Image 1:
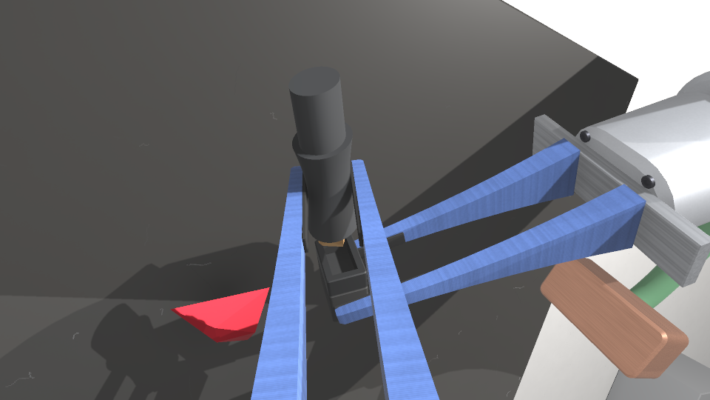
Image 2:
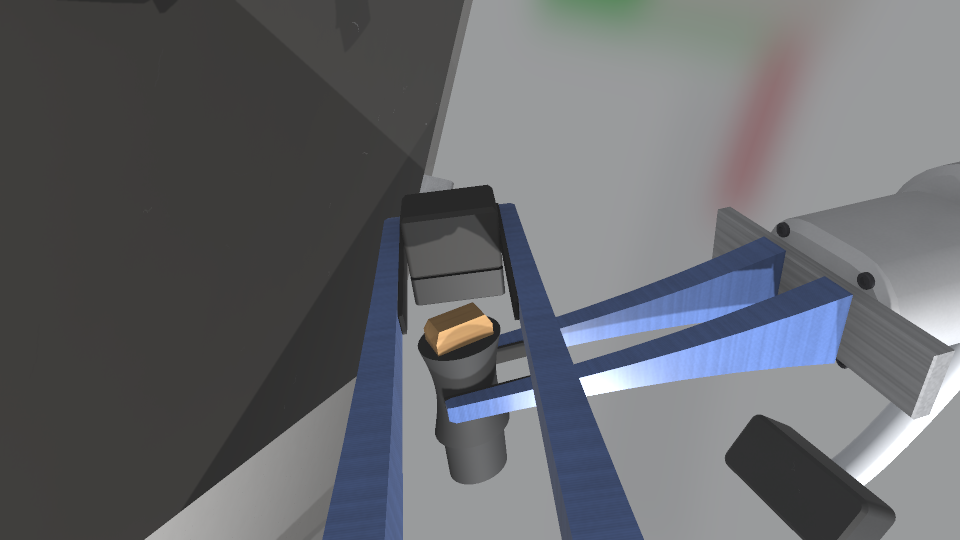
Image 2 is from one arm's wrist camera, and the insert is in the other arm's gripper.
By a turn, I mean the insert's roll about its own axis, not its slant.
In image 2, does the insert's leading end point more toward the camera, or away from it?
toward

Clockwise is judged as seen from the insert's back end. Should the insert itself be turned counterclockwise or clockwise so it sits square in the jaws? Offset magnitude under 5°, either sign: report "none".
counterclockwise

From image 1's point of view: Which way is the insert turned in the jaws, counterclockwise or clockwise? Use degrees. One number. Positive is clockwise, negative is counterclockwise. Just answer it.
+12.7

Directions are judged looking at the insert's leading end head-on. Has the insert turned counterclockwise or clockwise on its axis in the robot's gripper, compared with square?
counterclockwise

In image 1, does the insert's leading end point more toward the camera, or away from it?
away
